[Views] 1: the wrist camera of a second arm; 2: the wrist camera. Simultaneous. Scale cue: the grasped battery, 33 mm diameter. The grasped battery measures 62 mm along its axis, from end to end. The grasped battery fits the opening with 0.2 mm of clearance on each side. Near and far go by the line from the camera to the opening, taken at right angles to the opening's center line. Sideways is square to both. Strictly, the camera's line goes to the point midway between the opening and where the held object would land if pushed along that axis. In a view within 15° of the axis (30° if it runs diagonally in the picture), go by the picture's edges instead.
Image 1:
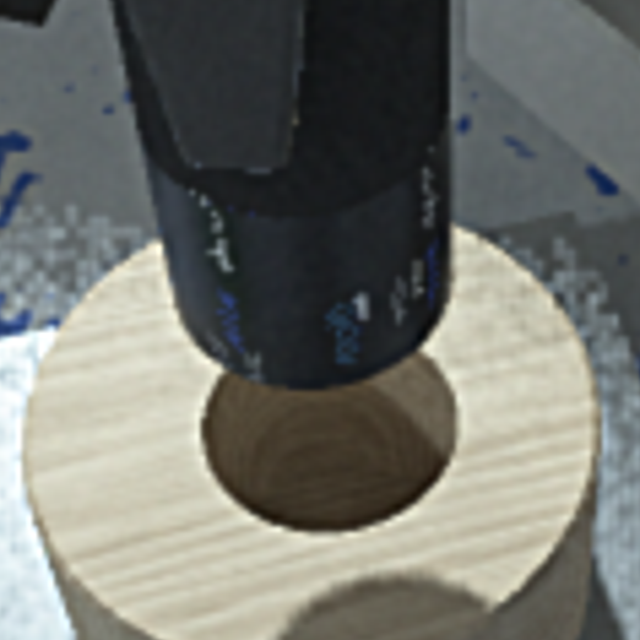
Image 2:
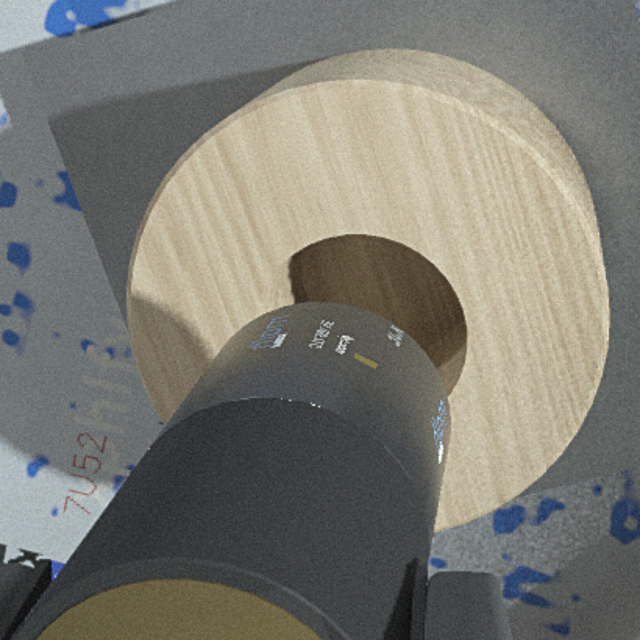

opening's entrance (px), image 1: [330, 423]
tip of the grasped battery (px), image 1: [313, 276]
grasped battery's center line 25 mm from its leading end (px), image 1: [296, 129]
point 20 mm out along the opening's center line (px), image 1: [319, 330]
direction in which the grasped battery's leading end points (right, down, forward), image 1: [0.01, 0.52, 0.86]
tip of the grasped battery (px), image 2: [325, 420]
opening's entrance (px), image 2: [360, 337]
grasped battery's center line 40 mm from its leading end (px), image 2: [251, 595]
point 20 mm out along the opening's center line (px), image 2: [338, 389]
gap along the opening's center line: 30.3 mm
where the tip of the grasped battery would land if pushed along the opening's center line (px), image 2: [360, 337]
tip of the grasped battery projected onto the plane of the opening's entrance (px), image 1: [329, 423]
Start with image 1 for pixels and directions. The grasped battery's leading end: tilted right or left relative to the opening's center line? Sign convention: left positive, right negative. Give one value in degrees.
0
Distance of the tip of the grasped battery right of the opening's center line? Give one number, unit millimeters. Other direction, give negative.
0.0
